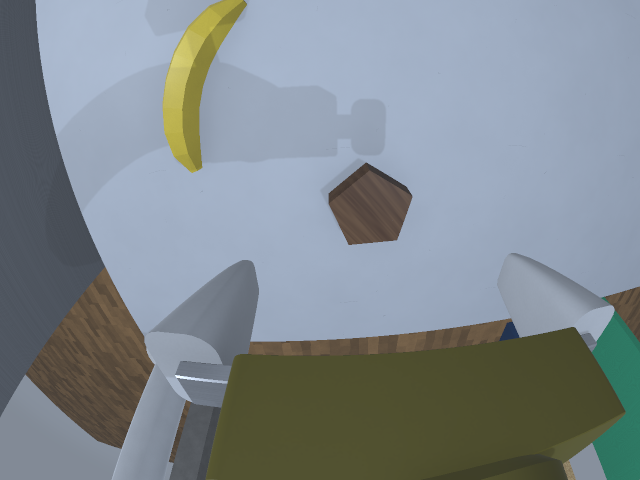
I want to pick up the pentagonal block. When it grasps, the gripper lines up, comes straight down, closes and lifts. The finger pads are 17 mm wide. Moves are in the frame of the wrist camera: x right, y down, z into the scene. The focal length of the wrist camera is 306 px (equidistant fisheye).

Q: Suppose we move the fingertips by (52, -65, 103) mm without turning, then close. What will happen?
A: A finger hits the pentagonal block on the way in.

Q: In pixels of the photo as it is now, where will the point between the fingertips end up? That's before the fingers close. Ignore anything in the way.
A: (423, 172)
